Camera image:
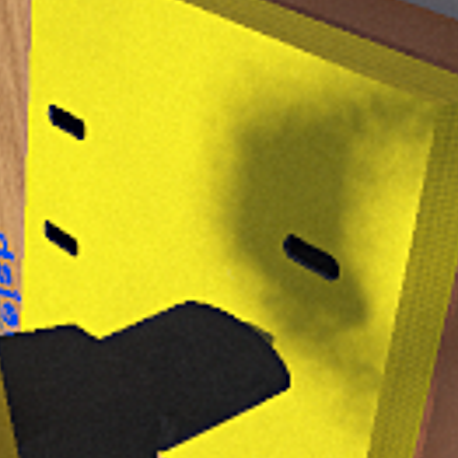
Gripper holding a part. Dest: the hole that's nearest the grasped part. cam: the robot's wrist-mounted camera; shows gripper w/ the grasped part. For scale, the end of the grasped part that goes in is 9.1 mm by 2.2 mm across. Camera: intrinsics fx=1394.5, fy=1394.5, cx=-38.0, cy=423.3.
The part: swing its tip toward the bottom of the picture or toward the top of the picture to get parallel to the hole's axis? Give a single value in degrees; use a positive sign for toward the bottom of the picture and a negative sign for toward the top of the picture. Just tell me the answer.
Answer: +4
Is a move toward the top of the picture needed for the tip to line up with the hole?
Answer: Yes
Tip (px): [260, 332]
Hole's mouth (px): [310, 257]
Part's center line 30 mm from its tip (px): [81, 416]
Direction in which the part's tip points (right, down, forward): [0.81, -0.37, 0.45]
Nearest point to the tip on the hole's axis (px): [247, 278]
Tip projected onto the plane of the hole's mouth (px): [323, 309]
